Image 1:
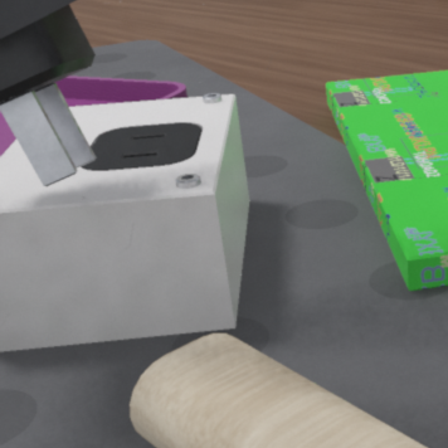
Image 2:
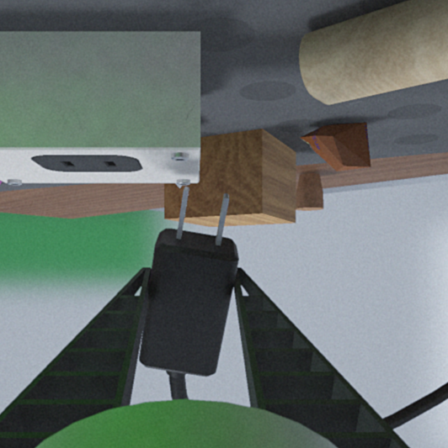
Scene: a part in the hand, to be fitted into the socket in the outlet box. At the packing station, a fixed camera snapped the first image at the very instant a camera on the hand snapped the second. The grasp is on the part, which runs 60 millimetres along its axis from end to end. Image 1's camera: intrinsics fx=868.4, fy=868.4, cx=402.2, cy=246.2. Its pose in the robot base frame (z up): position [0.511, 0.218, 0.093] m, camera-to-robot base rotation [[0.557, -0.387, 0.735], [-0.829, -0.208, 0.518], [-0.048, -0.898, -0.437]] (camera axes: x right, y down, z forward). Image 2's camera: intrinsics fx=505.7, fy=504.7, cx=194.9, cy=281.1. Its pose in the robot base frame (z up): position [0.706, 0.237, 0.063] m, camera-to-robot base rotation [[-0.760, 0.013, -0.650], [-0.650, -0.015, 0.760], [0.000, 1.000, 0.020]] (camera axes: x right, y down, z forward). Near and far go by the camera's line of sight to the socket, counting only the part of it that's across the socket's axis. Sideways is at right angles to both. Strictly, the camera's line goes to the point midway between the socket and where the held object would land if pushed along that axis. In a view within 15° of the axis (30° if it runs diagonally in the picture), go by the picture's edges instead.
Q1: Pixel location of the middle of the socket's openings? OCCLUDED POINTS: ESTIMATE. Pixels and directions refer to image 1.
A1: (144, 144)

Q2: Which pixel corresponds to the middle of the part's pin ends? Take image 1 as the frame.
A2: (71, 172)

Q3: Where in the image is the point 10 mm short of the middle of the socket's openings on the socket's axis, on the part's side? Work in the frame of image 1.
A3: (136, 101)

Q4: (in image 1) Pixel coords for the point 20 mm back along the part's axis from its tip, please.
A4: (16, 72)

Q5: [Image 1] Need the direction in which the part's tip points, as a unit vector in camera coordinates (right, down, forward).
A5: [0.39, 0.87, 0.29]

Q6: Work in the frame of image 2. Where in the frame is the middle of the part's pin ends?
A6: (206, 191)

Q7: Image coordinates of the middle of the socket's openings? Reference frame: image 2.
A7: (89, 164)

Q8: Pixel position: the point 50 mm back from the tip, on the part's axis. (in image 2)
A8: (182, 333)

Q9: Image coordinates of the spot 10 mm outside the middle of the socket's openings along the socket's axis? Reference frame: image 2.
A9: (89, 197)

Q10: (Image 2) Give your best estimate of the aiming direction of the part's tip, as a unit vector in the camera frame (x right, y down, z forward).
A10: [0.16, -0.92, -0.35]

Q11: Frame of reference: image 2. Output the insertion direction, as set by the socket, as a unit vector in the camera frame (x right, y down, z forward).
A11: [0.00, -1.00, -0.02]

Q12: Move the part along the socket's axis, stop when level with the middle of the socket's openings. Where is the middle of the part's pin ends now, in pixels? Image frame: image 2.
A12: (206, 168)

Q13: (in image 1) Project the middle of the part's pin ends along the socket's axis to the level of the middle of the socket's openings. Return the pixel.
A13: (79, 208)

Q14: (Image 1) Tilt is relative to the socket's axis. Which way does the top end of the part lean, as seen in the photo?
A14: Left

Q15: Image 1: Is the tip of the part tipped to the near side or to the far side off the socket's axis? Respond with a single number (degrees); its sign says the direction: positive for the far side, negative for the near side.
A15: -14.0

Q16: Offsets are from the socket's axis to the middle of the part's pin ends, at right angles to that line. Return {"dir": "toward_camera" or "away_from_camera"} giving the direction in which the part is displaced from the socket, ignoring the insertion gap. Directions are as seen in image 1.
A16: {"dir": "toward_camera"}
